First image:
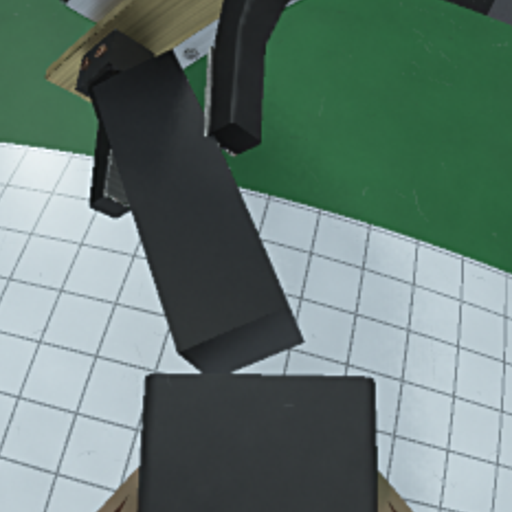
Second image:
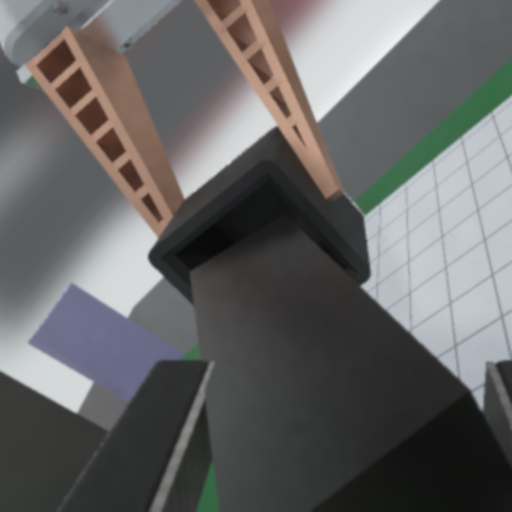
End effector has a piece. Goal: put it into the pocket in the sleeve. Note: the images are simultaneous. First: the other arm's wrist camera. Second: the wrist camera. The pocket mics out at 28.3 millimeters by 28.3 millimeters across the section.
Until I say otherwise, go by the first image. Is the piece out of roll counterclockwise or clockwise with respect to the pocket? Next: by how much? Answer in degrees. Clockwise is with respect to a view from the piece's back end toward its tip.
13° clockwise
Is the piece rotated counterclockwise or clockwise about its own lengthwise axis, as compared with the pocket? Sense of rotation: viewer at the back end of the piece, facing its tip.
clockwise
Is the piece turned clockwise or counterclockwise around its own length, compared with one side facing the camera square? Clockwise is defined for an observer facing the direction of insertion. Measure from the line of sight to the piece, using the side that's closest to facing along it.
clockwise
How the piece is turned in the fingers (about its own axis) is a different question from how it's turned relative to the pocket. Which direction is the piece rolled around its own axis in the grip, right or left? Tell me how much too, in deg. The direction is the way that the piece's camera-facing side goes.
29° right
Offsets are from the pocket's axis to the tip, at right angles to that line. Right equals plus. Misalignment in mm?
-3 mm
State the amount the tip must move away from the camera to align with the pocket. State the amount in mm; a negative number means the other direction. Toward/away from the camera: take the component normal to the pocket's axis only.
0
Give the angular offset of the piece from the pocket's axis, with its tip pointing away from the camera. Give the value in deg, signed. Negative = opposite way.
-1
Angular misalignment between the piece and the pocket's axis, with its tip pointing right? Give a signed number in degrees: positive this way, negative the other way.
20
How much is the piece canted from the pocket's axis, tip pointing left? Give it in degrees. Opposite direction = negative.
-20
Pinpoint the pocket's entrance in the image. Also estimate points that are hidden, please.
(259, 404)
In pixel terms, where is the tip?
(246, 347)
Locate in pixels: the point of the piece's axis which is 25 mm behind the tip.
(207, 244)
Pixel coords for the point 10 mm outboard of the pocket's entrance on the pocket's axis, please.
(260, 354)
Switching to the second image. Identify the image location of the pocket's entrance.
(260, 265)
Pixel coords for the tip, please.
(264, 285)
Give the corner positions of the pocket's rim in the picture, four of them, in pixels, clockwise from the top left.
(172, 258), (266, 183), (347, 272), (255, 340)
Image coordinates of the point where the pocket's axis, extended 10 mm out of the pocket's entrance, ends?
(254, 288)
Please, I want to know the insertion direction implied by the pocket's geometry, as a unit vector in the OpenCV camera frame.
[-0.03, -0.29, 0.96]
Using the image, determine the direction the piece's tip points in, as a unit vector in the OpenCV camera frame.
[-0.31, -0.07, 0.95]
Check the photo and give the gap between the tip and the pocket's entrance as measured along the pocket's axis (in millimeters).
12
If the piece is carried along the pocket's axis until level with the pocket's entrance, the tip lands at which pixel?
(270, 259)
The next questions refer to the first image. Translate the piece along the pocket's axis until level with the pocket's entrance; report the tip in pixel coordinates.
(245, 404)
